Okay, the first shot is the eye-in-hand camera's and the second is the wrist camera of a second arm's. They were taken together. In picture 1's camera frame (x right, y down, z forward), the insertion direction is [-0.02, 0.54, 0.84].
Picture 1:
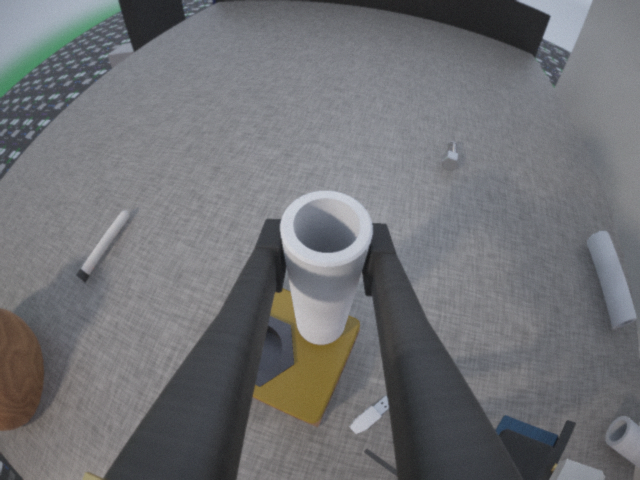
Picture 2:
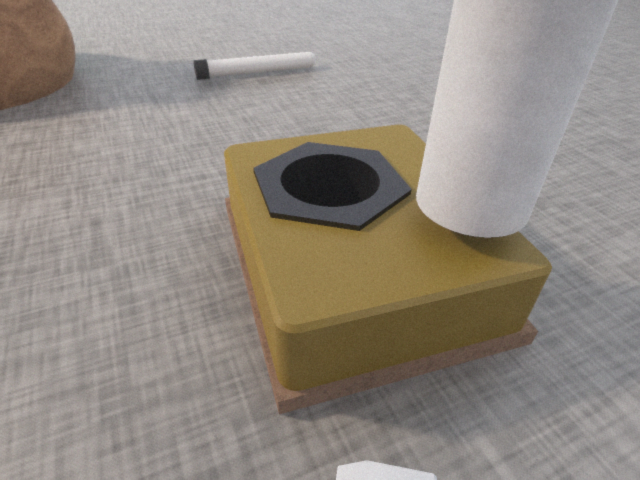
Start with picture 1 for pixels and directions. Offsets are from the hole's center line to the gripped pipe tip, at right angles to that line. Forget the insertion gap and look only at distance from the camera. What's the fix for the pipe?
Move it toward the camera.

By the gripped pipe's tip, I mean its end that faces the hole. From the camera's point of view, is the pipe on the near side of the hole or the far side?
The far side.

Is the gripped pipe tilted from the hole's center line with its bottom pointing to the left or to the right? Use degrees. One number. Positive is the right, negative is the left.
0.0

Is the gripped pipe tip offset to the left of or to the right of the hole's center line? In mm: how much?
right, 43.5 mm

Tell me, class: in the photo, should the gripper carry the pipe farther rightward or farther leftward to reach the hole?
It should carry it farther leftward.
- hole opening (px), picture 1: (257, 346)
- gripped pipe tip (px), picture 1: (321, 321)
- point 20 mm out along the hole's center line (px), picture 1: (251, 339)
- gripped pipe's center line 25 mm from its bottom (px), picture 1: (321, 307)
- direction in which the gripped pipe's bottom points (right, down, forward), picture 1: [-0.02, 0.54, 0.84]
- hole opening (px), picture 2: (330, 178)
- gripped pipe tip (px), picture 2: (471, 202)
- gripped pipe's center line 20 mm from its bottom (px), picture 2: (490, 137)
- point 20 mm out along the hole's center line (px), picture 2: (332, 119)
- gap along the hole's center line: 4.7 mm
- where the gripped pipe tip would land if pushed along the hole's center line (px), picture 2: (467, 216)
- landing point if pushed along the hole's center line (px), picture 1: (320, 323)

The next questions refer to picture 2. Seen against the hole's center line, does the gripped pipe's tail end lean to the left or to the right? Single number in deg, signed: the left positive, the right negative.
0.0
